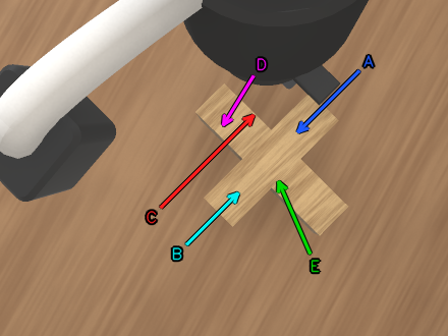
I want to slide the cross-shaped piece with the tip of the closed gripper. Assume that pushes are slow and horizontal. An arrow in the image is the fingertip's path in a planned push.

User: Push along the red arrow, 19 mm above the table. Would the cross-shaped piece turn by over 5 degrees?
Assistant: Yes.
